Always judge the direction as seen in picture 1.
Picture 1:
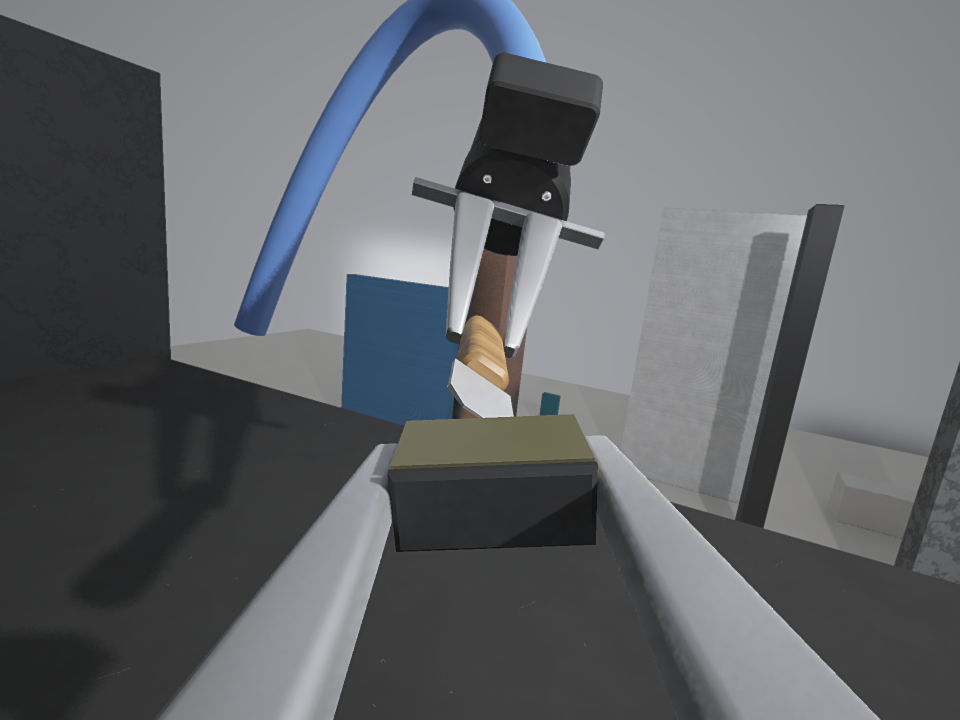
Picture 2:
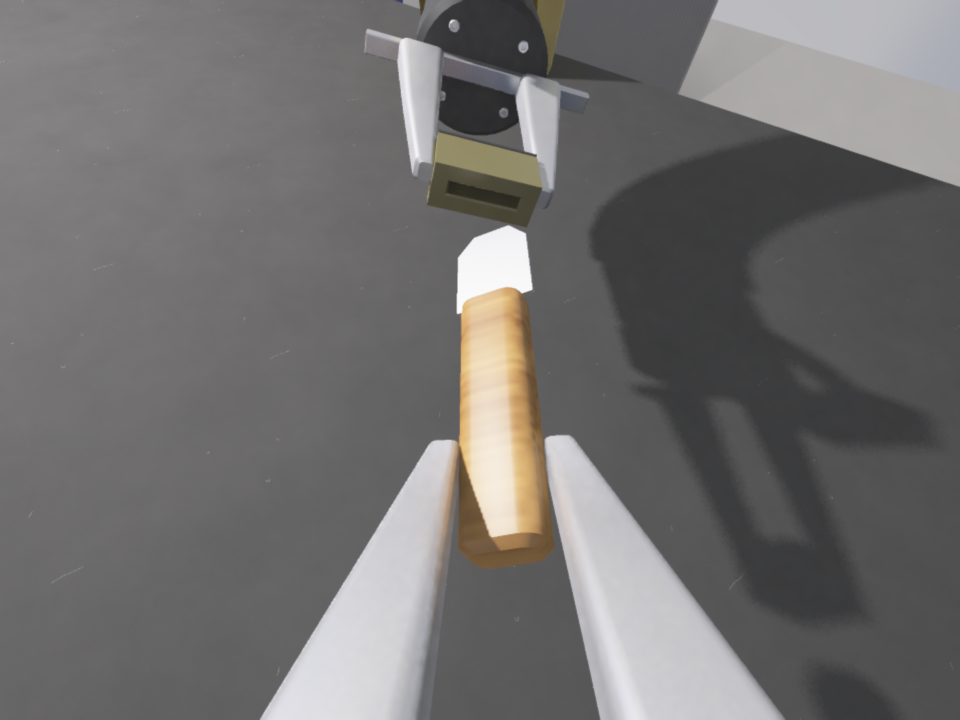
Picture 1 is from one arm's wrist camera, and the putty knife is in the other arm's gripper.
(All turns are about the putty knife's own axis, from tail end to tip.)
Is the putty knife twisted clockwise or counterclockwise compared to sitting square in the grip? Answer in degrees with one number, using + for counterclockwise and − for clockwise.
-20
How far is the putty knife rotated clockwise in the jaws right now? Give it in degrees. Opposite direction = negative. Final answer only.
+20
